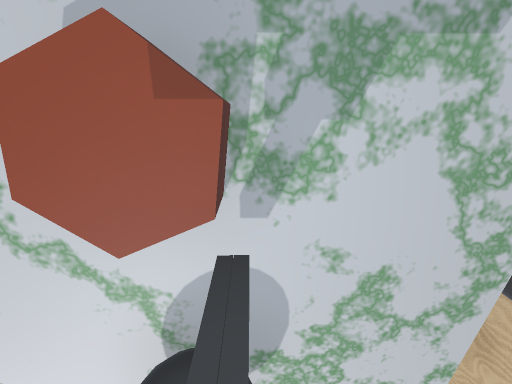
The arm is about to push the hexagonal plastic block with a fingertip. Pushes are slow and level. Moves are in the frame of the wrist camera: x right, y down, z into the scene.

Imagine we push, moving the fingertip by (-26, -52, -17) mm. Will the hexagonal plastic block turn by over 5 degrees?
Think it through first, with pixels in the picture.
The push goes from (233, 265) to (161, 143).
In the picture, it goes mostly up.
The center of mass is at (131, 147). Projected to the push's height, it's at (122, 149).
The push's line passes right of the center of mass.
Pushing up, right of the center of mass, turns it counterclockwise.
Answer: Yes
